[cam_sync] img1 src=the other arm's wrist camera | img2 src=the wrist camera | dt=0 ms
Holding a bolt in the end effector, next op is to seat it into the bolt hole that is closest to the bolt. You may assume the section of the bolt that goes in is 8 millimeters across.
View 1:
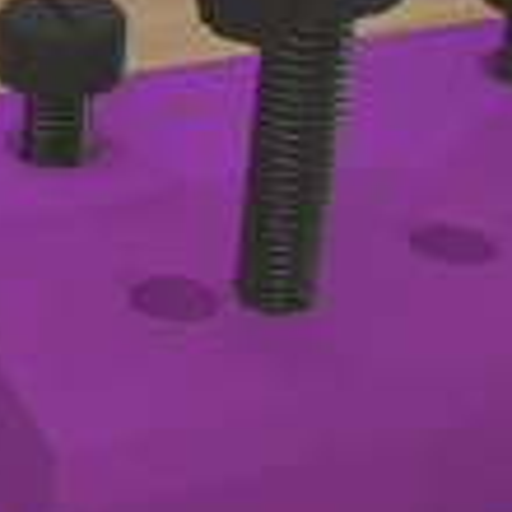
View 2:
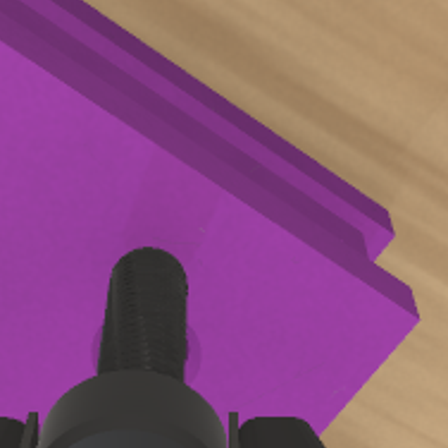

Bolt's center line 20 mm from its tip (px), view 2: (140, 379)

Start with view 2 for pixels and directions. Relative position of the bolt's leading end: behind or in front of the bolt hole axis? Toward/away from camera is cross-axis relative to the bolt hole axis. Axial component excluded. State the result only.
In front
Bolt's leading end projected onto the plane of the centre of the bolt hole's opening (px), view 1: (268, 326)
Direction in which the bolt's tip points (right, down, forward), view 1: [0.01, 0.83, 0.55]
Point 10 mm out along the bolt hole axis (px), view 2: (141, 403)
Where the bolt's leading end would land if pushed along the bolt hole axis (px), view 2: (150, 264)
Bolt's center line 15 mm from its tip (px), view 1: (291, 157)
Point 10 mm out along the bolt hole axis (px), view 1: (184, 202)
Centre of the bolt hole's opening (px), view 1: (175, 288)
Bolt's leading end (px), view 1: (272, 294)
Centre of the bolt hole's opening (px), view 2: (146, 355)
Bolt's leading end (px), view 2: (149, 280)
